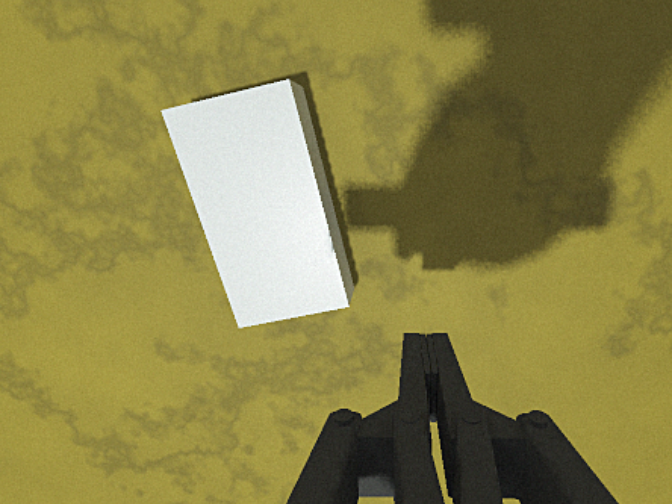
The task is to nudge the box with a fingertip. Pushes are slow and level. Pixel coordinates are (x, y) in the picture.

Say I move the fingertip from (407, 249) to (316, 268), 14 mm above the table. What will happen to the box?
It slides, and turns clockwise by about 20° (seen from above).
